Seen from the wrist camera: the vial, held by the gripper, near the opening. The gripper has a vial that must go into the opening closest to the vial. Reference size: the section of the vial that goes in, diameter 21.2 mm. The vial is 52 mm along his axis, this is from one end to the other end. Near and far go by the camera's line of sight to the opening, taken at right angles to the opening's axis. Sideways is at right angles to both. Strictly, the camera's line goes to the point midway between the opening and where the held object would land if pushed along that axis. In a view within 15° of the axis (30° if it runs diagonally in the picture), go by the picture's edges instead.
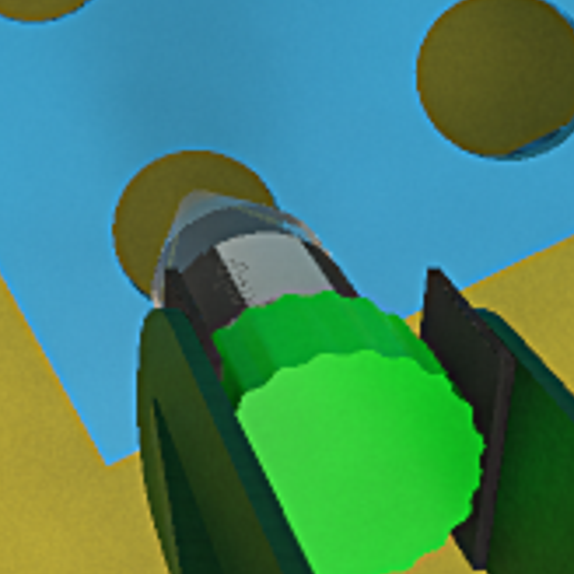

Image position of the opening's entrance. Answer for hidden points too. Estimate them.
(197, 233)
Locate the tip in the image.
(198, 208)
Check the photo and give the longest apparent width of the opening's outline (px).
172
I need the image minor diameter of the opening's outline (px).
164
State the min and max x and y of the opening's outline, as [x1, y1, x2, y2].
[113, 150, 283, 316]
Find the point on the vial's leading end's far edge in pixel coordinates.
(208, 224)
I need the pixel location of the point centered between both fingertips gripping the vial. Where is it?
(292, 364)
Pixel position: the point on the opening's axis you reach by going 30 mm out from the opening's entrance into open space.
(236, 301)
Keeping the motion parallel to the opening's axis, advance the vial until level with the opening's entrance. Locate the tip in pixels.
(197, 207)
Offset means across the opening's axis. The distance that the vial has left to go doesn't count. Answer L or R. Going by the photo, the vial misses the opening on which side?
R
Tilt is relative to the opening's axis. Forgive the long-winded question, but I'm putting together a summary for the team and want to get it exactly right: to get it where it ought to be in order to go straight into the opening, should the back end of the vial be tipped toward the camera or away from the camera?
Toward
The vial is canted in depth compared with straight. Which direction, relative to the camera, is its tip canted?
Toward the camera
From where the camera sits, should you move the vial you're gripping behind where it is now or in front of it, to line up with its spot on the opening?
Behind
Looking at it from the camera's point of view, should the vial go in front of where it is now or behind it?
behind
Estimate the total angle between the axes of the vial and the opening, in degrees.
16.2
